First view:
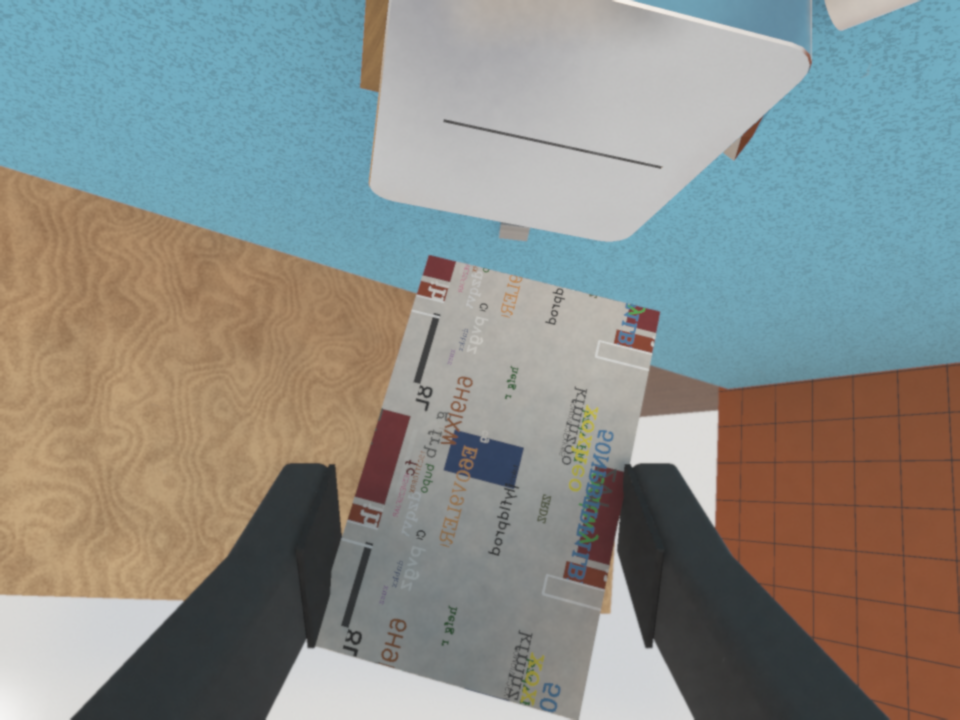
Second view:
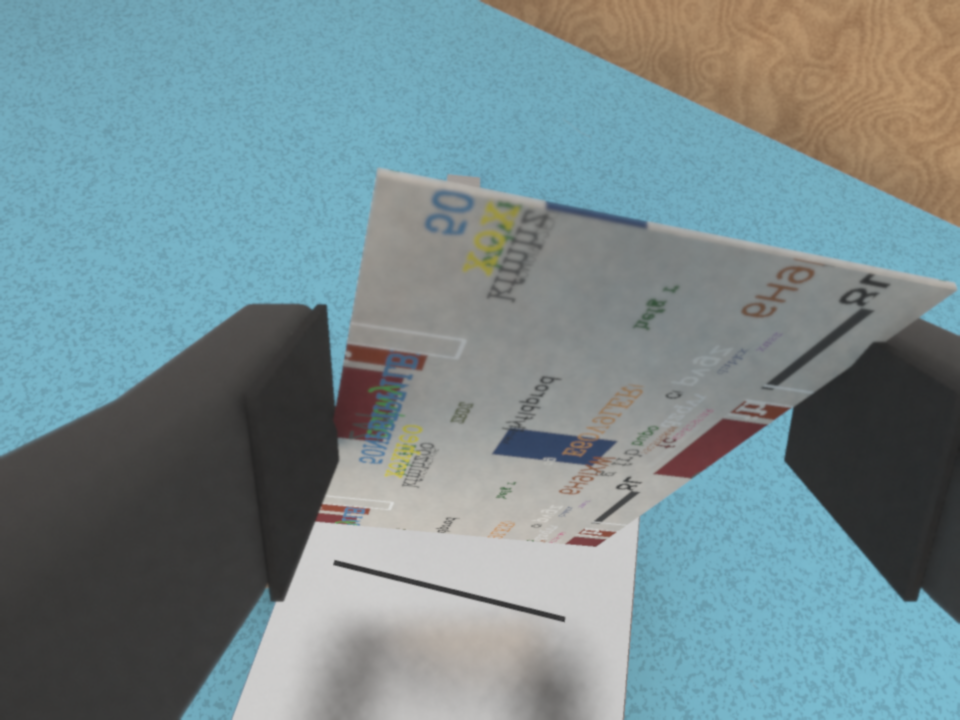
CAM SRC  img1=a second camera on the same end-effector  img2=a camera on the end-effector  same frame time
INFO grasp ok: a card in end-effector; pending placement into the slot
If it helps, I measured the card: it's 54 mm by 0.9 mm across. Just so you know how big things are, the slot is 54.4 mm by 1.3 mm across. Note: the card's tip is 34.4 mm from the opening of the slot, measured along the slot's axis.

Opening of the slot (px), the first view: [556, 144]
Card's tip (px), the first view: [543, 283]
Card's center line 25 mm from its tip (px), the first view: [517, 386]
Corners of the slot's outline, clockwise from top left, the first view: [448, 119], [659, 165], [657, 168], [447, 123]
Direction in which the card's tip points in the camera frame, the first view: [0.25, -0.93, 0.27]
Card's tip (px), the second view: [461, 532]
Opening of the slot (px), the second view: [448, 590]
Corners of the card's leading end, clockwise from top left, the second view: [323, 518], [588, 542], [589, 546], [323, 522]
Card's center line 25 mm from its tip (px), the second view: [498, 486]
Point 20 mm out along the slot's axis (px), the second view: [455, 563]
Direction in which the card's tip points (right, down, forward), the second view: [-0.25, 0.50, 0.83]
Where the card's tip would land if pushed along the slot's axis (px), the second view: [448, 585]
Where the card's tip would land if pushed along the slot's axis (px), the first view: [555, 147]
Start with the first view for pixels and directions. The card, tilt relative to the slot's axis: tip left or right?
Right
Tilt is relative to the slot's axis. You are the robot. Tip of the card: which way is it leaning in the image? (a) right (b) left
a
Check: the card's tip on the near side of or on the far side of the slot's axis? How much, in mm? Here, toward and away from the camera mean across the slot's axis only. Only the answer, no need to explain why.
1 mm to the far side
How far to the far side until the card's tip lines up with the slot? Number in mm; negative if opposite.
-1
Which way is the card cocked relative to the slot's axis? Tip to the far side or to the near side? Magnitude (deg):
3 deg to the far side
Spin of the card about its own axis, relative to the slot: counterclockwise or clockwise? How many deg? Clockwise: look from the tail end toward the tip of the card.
12 deg counterclockwise
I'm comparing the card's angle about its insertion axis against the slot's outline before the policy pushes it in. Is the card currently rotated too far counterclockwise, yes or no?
Yes.
